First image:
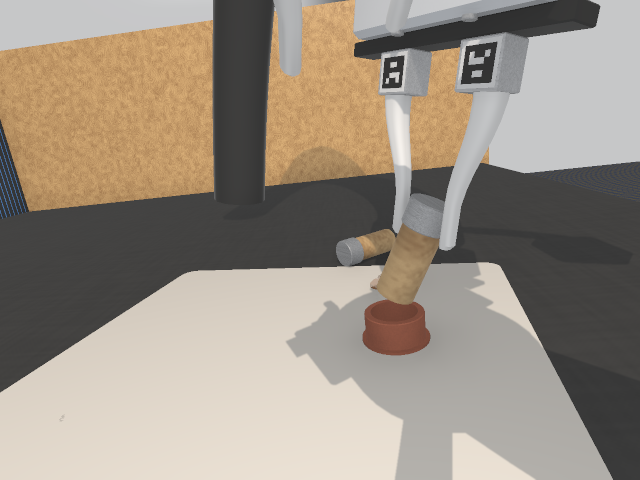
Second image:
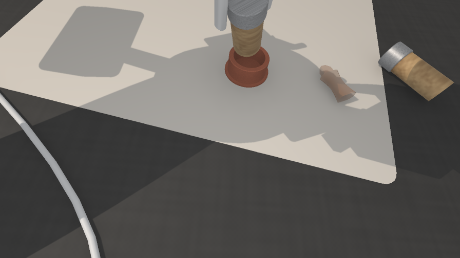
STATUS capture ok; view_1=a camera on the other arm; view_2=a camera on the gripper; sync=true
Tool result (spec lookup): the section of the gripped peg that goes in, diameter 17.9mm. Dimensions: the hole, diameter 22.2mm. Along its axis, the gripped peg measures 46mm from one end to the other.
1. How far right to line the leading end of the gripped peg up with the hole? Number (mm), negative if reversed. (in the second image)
+3.3

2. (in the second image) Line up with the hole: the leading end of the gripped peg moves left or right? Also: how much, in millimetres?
right, 3.3 mm

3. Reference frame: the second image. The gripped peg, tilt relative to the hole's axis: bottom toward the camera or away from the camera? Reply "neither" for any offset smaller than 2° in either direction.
away

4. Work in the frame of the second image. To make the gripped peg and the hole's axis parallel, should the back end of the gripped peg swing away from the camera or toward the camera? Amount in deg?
away, 24°

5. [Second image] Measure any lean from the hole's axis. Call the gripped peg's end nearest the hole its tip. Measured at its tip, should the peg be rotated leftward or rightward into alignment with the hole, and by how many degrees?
Leftward, 5°

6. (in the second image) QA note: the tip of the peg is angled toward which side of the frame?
Right

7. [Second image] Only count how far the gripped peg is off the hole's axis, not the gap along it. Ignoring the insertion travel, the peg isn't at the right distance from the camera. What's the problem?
It's too close to the camera.

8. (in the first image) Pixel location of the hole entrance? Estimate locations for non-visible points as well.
(393, 310)

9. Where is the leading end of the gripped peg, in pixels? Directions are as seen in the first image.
(394, 292)

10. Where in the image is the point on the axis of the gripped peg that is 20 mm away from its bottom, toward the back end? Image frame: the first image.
(411, 255)

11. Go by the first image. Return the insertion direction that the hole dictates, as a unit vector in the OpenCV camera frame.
[0.11, 0.96, 0.27]

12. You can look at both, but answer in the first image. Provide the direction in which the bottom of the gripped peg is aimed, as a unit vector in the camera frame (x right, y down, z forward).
[-0.29, 0.87, 0.40]

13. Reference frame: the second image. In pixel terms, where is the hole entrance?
(249, 56)

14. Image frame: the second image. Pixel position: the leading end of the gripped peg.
(246, 43)

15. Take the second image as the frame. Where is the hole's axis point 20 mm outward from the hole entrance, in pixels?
(254, 31)

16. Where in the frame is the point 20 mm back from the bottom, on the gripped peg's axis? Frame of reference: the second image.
(247, 26)

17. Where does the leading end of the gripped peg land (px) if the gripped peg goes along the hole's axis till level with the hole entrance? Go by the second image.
(244, 56)

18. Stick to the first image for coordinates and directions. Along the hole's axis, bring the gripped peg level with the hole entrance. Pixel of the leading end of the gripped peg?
(396, 313)

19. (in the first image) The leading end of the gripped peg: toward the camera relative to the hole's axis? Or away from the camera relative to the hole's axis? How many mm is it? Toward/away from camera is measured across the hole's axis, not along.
toward, 3.4 mm

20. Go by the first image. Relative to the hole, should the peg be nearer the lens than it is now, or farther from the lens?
Farther

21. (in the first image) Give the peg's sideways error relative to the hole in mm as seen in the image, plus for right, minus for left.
+1.0 mm

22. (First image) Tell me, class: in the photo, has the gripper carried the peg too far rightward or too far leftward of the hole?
It has carried it too far rightward.
